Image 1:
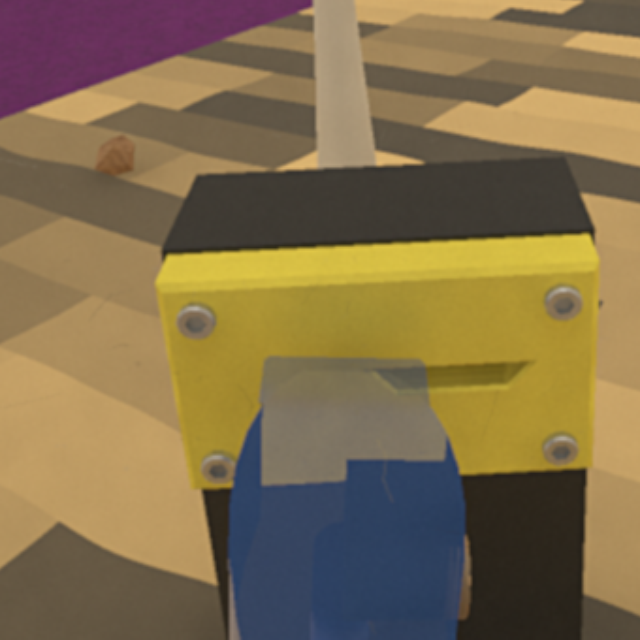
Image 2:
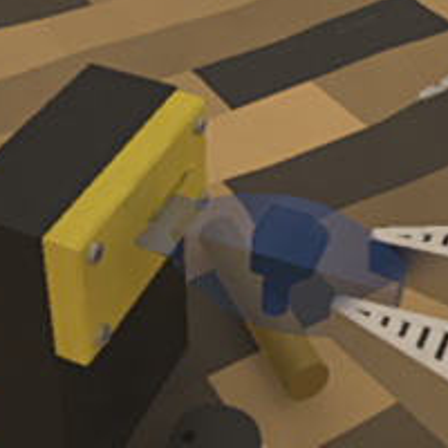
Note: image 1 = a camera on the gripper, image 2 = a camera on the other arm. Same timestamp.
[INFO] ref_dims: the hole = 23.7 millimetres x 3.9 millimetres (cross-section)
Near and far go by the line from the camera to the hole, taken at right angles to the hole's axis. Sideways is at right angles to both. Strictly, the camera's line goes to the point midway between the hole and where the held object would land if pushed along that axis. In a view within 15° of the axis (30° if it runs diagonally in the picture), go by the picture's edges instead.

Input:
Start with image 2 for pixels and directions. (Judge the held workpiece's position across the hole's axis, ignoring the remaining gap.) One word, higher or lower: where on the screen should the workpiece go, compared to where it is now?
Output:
higher

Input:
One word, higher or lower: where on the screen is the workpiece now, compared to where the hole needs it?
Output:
lower

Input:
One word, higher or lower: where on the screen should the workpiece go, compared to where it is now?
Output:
higher

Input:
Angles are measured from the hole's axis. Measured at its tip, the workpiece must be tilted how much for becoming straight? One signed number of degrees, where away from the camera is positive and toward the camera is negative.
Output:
+2°

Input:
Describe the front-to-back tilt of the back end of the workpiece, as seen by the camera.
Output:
Leaning away from the camera

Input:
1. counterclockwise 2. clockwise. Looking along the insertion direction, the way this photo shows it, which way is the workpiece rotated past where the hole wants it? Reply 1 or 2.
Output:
2

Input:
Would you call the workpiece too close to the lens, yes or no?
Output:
Yes

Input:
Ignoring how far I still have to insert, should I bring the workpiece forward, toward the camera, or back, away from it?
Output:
I should bring it back.

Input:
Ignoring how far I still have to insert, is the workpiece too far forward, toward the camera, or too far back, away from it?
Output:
It's too far forward.
